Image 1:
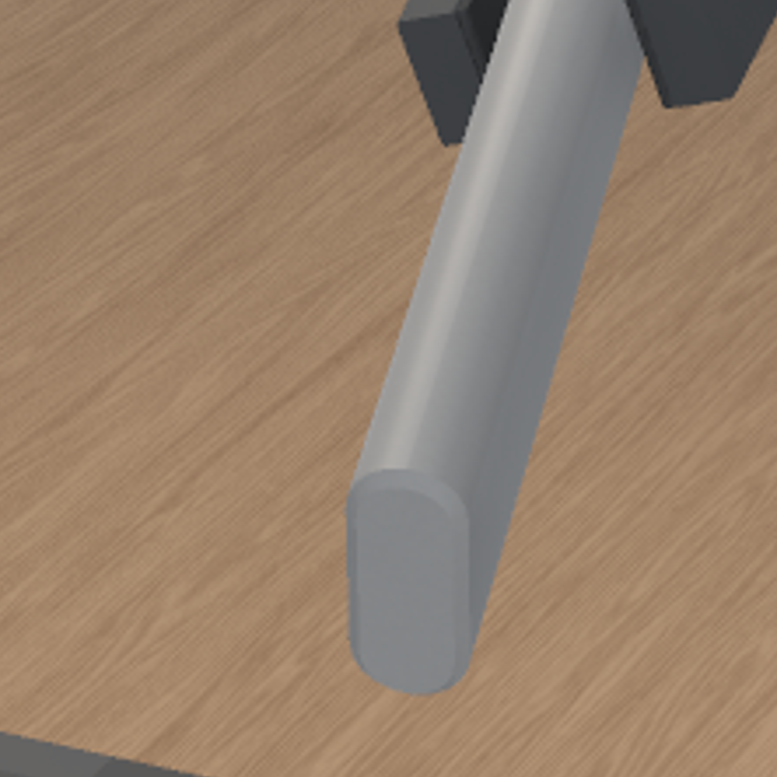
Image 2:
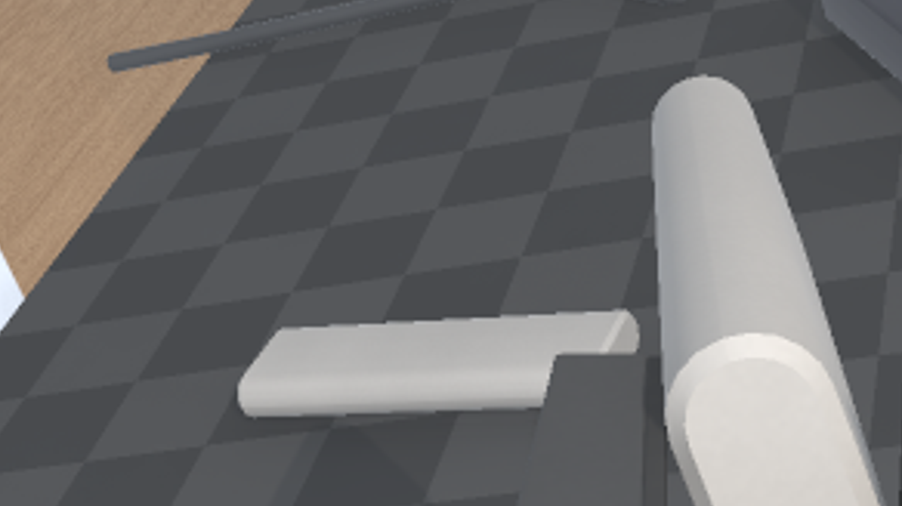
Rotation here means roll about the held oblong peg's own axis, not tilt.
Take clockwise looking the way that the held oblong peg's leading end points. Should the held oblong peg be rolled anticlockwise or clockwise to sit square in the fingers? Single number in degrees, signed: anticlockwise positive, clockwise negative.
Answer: -21
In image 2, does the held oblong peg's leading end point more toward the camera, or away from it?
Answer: Away
